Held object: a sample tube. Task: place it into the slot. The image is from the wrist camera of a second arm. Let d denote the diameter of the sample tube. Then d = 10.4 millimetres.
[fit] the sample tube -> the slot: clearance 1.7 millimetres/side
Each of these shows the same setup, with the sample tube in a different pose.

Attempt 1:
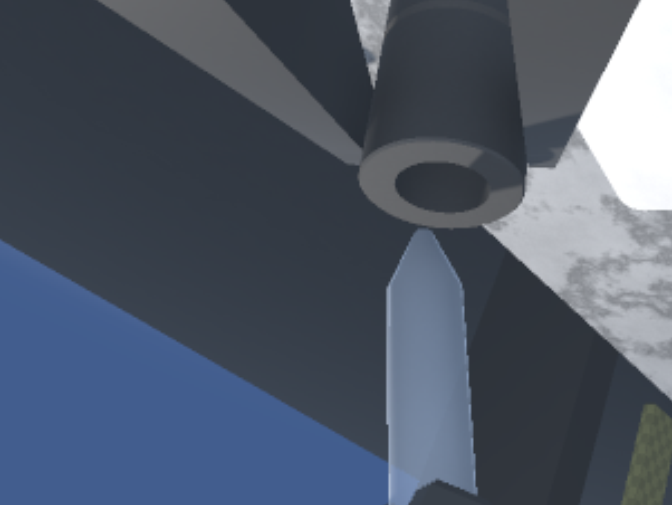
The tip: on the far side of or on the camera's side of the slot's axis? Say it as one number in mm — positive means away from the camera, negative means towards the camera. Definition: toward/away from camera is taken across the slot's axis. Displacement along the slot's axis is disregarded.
+6.0
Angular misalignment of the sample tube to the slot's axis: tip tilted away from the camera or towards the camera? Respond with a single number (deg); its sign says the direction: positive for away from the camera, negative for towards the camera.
+3.4
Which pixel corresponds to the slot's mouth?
(442, 188)

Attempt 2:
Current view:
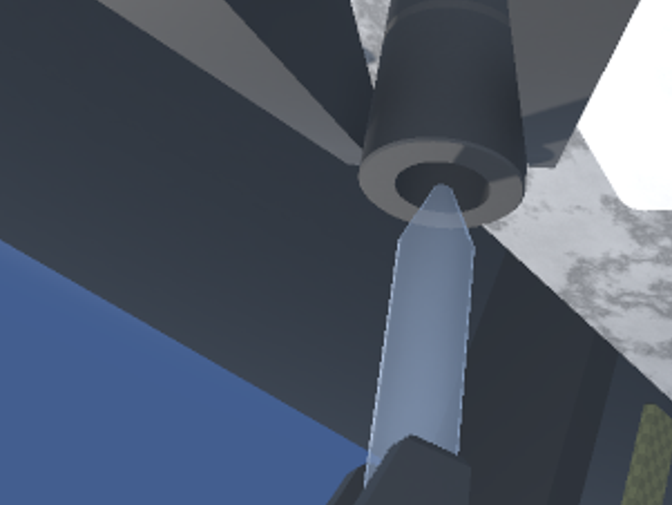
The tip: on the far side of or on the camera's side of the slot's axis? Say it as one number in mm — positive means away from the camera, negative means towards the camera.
0.0
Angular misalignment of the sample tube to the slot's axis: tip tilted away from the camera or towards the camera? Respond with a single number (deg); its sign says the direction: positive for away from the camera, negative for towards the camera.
0.0
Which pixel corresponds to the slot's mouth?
(442, 188)

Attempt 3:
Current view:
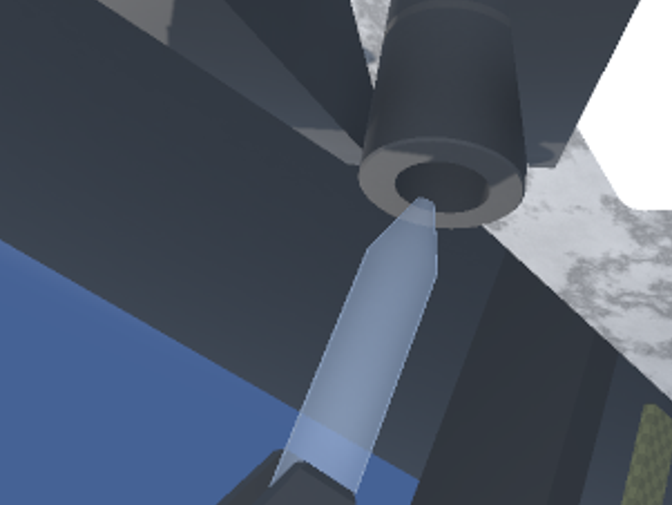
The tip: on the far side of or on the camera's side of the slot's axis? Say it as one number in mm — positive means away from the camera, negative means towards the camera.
+2.5
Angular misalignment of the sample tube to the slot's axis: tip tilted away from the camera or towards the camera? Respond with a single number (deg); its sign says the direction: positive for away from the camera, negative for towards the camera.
-15.0
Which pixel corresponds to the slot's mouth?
(442, 188)

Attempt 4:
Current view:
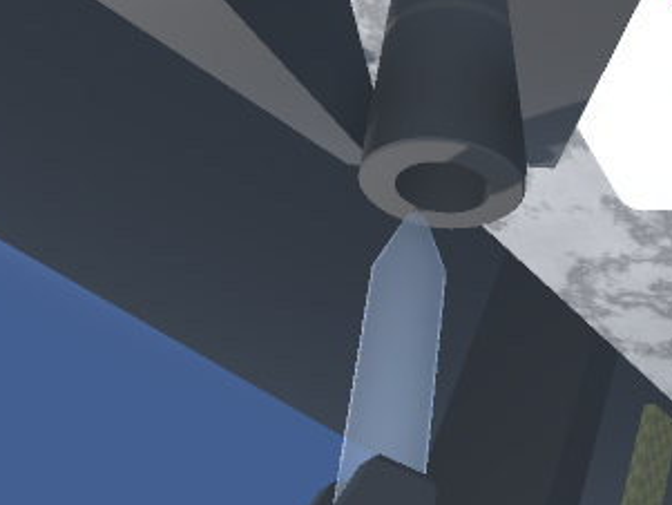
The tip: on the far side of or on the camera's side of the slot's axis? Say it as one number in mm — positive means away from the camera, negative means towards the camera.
+6.9
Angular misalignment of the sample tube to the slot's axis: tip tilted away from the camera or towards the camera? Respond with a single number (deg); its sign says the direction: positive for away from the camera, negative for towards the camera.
+2.2
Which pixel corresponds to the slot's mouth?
(442, 188)

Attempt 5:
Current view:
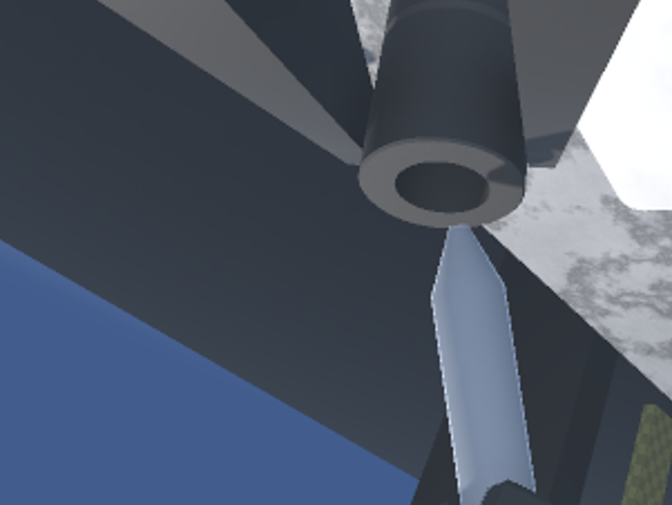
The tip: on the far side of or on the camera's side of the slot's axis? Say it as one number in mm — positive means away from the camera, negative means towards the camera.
+0.7
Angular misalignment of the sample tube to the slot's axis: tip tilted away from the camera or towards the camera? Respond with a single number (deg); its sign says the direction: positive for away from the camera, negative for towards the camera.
-27.5
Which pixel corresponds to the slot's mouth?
(442, 188)

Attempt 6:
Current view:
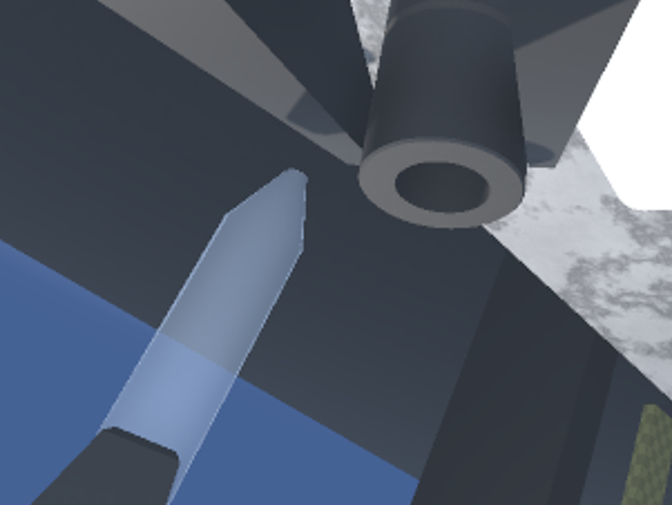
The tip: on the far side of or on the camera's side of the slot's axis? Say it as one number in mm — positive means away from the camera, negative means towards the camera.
-1.9
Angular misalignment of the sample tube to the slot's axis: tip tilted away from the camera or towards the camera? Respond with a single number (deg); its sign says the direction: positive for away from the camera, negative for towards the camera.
-9.8
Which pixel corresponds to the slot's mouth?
(442, 188)

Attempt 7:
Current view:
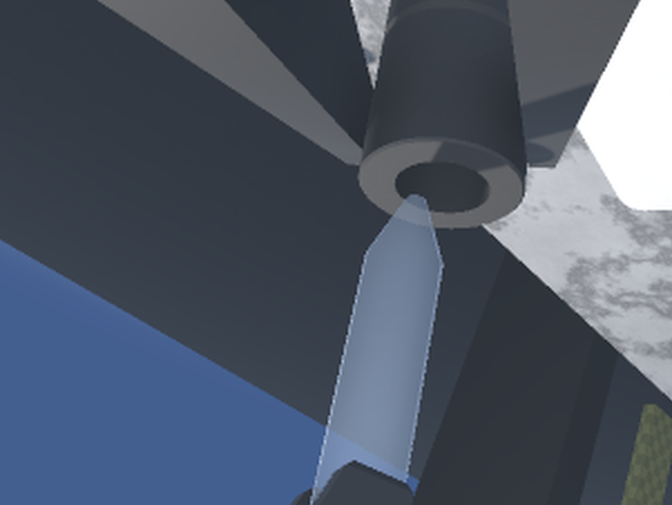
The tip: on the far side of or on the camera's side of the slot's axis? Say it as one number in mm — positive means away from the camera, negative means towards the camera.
-0.6
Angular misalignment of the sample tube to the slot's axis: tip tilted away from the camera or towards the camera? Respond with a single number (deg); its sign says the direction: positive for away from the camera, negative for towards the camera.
-6.0
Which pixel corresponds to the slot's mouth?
(442, 188)

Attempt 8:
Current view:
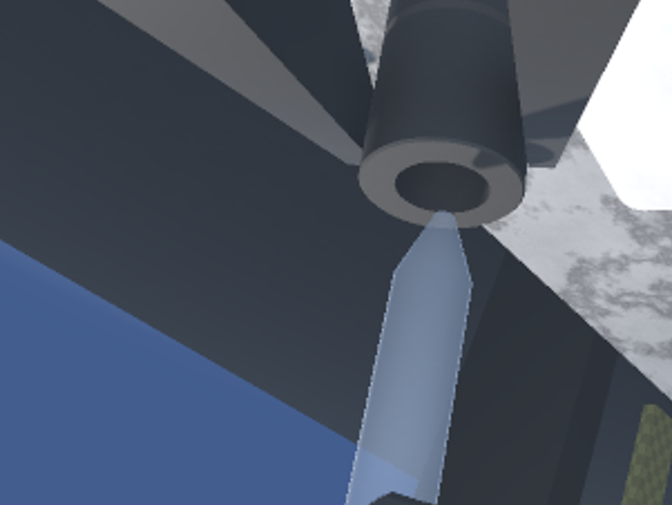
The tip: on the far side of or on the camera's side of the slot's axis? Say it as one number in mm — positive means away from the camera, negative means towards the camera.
-1.9
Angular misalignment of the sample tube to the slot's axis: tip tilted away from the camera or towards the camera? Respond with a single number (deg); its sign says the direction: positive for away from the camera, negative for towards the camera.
-7.5
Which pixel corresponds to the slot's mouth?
(442, 188)
